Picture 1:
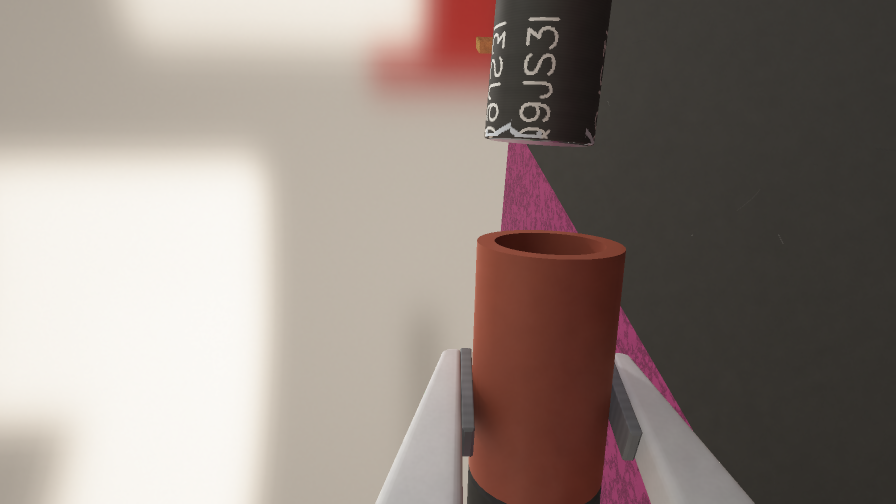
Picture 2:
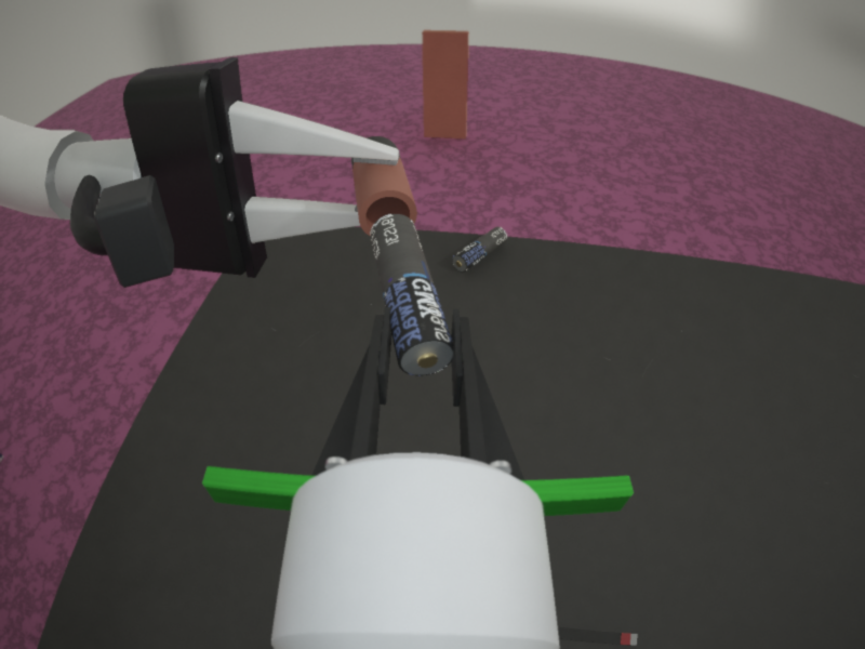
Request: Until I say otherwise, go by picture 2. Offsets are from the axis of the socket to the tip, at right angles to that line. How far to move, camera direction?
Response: 3.1 mm away from the camera.
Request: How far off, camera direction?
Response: 3.1 mm too close to the camera.
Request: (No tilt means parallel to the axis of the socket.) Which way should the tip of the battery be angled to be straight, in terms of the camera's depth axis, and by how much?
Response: Away from the camera, 3°
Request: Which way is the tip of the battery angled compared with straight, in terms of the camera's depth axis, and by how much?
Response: Toward the camera, 3°
